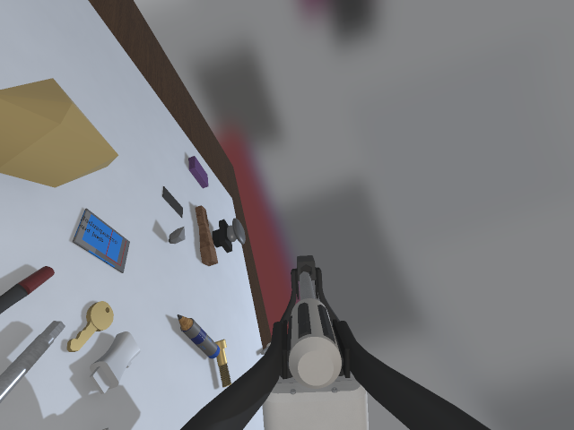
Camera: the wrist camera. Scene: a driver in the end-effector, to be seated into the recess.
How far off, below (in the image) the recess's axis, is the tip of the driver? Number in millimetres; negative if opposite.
+0.3

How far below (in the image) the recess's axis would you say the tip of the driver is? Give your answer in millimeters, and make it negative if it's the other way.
+0.3

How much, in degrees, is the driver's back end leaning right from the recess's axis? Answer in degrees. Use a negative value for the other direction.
0
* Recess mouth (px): (306, 271)
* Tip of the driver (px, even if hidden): (304, 276)
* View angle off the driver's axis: 15 deg
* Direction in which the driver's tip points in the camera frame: [0.04, -0.03, 1.00]
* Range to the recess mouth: 21.6 cm

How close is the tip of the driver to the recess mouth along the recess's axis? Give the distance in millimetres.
Unclear from nearly end-on: probably 2 to 24 mm. A look from the side would help.
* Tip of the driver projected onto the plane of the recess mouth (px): (304, 271)
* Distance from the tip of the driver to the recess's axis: 1.6 mm
